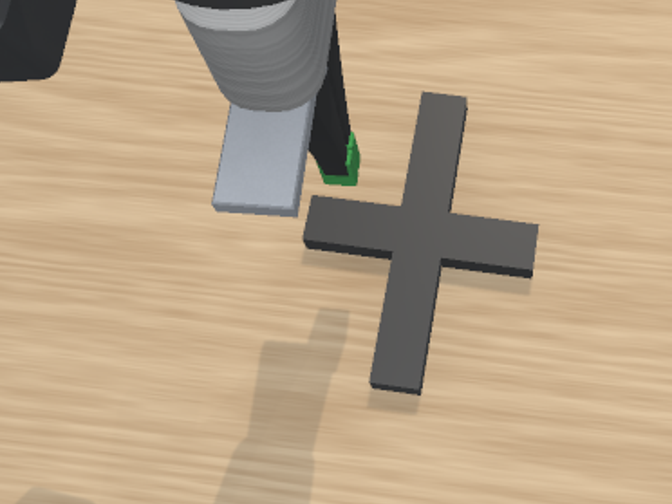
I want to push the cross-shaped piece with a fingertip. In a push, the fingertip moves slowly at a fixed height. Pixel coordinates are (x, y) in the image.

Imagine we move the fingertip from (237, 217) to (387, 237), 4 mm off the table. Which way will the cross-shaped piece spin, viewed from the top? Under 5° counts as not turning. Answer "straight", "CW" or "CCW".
straight
